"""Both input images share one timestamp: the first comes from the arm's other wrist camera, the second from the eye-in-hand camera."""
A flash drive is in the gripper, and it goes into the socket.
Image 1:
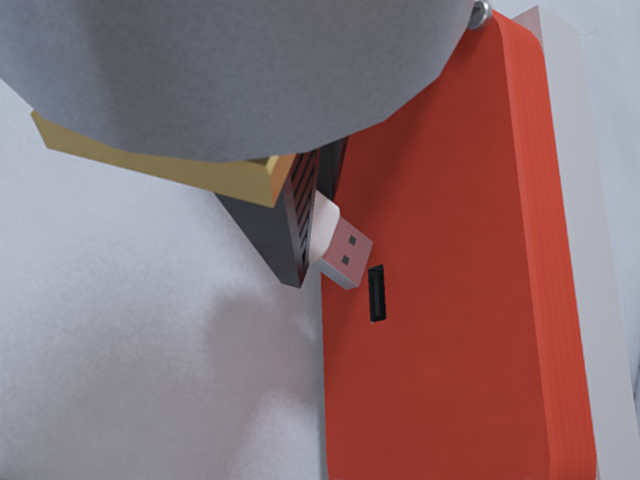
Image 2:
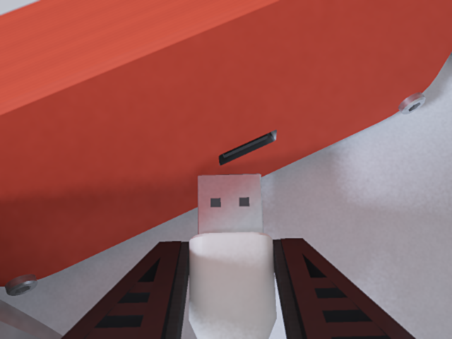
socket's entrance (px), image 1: (376, 293)
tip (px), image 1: (360, 266)
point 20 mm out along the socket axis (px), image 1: (307, 282)
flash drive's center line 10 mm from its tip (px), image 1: (328, 241)
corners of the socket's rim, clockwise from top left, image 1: (367, 268), (383, 263), (386, 319), (370, 323)
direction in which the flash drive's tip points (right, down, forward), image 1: [0.72, 0.54, 0.44]
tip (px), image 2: (229, 178)
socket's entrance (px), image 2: (247, 147)
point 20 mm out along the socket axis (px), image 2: (297, 236)
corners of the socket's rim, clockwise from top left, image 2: (218, 155), (277, 128), (275, 140), (219, 166)
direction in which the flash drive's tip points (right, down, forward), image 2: [-0.02, -0.92, 0.38]
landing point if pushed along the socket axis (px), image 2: (220, 162)
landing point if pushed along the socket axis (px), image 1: (372, 268)

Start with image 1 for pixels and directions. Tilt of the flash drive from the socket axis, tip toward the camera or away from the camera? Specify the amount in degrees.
toward, 9°

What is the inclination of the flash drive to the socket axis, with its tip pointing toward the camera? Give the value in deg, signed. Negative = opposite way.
9

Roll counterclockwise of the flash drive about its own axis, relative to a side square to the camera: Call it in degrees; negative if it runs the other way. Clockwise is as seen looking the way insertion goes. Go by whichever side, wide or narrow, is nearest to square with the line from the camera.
35

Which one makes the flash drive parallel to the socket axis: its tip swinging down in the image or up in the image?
up

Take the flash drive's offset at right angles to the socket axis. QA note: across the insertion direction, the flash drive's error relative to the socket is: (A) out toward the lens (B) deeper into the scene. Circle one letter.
B

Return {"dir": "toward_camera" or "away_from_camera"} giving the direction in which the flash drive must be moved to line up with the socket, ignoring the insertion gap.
{"dir": "toward_camera"}
